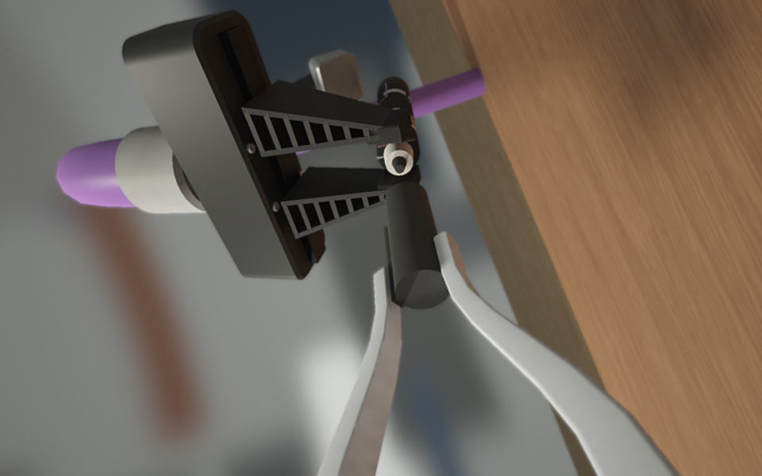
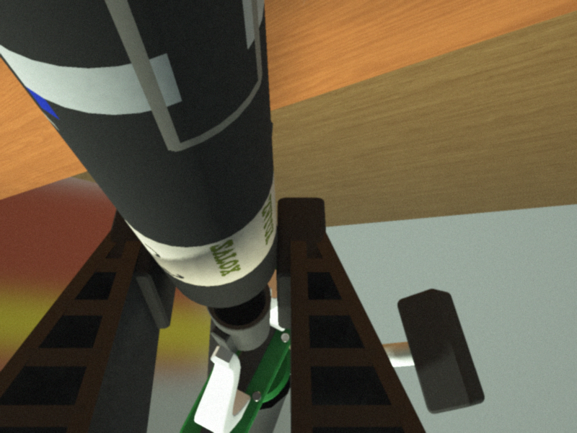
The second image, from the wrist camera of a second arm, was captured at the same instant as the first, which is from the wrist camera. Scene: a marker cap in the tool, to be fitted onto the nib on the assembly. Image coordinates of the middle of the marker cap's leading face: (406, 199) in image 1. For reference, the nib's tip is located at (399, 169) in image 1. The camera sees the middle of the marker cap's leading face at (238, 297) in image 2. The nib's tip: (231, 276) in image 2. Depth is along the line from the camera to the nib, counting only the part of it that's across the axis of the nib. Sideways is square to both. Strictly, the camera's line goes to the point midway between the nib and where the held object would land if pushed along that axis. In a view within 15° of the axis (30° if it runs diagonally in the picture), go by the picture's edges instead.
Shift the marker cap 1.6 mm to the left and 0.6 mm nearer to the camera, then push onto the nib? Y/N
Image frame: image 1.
No. Tilt the marker cap's rear end 3° to the left and 2° nearer to the camera, pivoting on its leading end. Then make that move, and slide it straight on.
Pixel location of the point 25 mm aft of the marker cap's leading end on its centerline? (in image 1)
(413, 238)
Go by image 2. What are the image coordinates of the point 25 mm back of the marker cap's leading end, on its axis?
(242, 313)
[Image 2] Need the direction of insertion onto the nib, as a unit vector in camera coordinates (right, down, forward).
[0.00, -0.38, -0.92]
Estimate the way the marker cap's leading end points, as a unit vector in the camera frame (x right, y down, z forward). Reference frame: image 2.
[0.04, -0.34, -0.94]
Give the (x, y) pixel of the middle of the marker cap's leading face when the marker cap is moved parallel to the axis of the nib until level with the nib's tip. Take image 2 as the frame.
(228, 269)
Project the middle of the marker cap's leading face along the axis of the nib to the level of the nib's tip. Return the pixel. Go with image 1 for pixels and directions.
(403, 170)
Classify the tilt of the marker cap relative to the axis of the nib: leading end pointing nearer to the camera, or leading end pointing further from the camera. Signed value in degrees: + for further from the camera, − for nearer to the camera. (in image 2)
-3
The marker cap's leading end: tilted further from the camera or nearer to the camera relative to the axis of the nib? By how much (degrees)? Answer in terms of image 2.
Nearer, 3°
